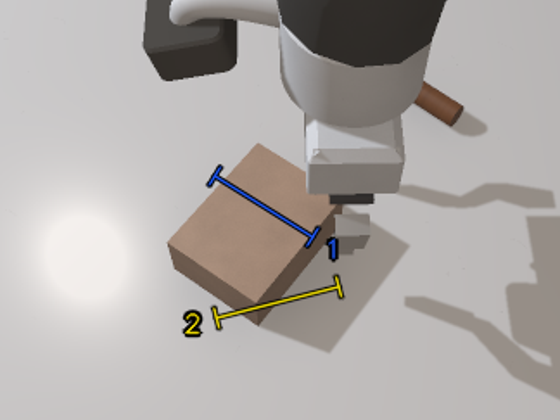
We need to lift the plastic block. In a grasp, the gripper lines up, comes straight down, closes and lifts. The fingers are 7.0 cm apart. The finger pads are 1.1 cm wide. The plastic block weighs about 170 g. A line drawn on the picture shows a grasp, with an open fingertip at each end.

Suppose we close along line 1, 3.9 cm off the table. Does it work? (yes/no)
no
